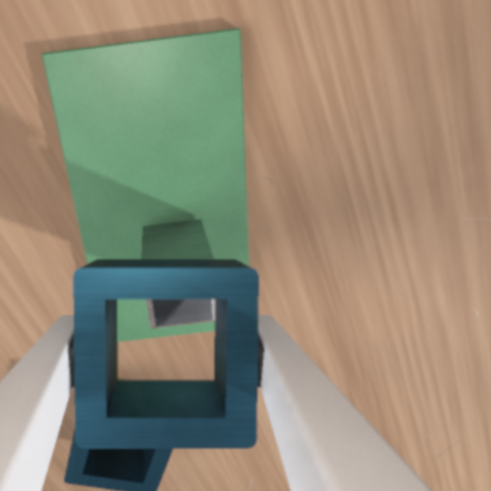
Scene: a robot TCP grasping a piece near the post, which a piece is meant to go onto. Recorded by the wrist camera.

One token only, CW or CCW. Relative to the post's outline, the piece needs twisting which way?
CCW
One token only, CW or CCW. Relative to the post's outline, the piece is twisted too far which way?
CW
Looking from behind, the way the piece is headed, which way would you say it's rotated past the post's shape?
Clockwise.
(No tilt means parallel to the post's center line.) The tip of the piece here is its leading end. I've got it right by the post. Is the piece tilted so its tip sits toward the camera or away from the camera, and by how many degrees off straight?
Tip away from the camera, 21°
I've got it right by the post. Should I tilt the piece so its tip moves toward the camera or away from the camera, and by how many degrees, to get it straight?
Tip toward the camera, 21°
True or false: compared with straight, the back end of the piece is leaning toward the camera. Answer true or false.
true
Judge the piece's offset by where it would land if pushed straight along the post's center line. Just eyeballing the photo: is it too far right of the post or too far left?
It's too far left.
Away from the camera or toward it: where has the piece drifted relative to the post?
Away from it
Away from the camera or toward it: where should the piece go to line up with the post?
Toward it
